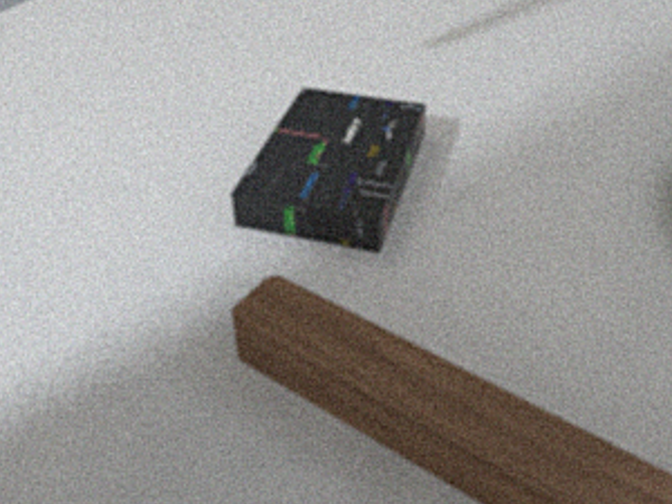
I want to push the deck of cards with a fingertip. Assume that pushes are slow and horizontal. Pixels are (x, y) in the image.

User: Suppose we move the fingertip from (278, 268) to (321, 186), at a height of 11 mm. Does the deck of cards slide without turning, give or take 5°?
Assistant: Yes.
